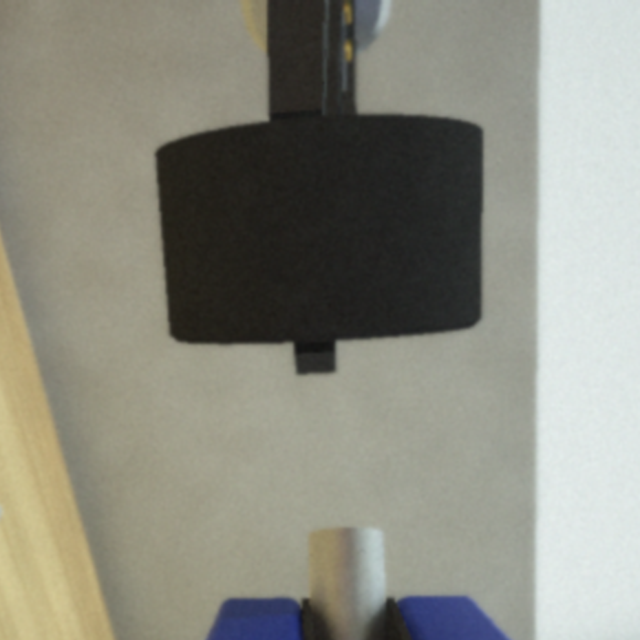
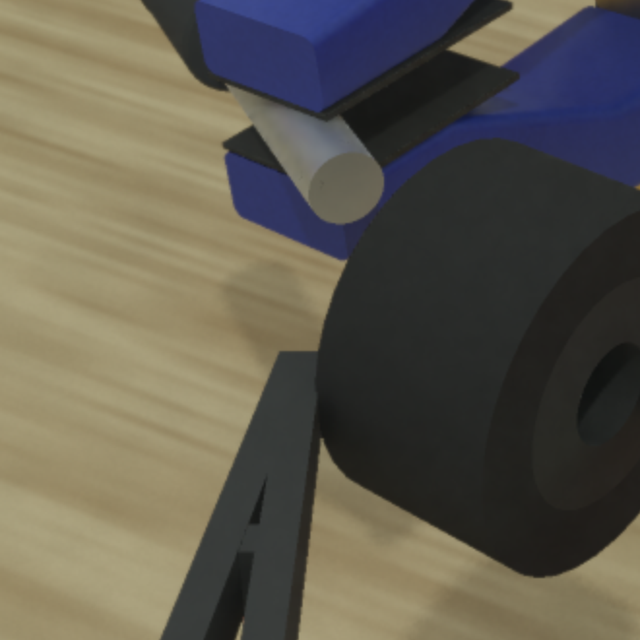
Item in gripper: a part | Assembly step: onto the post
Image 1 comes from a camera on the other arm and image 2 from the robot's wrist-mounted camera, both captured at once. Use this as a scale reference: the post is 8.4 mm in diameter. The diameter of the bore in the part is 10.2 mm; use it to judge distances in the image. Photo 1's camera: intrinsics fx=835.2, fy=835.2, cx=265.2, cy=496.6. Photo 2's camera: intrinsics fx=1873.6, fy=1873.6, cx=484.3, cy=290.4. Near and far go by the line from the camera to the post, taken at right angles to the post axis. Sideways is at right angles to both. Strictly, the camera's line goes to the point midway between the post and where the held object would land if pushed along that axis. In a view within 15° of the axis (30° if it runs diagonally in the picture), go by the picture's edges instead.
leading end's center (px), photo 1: x=323, y=332
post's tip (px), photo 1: x=345, y=534
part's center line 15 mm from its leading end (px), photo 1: x=318, y=198
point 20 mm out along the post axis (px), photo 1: x=340, y=367
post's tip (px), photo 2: x=346, y=188
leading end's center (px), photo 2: x=442, y=315
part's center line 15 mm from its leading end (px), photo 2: x=564, y=372
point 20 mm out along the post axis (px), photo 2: x=415, y=281
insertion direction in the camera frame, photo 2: [-0.39, -0.49, 0.78]
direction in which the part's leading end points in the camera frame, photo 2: [-0.76, -0.34, 0.55]
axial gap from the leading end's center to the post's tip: 24 mm
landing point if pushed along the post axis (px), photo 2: x=357, y=201
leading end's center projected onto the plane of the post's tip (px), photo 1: x=328, y=532

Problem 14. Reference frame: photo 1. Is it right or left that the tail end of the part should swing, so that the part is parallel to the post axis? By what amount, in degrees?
0°

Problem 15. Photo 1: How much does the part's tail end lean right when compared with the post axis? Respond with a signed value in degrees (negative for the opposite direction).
0

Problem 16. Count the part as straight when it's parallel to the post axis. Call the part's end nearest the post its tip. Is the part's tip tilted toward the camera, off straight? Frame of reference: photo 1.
No.

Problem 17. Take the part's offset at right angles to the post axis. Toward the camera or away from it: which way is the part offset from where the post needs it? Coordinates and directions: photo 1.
Toward

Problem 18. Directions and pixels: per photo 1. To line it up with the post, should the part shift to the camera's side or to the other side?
the other side

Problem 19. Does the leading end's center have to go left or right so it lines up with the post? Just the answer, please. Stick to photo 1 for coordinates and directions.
right

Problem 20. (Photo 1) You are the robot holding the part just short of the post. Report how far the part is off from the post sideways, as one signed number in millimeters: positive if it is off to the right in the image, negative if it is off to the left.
-2 mm

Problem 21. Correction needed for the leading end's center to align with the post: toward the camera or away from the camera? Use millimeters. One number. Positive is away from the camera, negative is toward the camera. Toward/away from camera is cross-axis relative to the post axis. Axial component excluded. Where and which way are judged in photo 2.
-2

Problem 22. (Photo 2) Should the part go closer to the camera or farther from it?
Closer
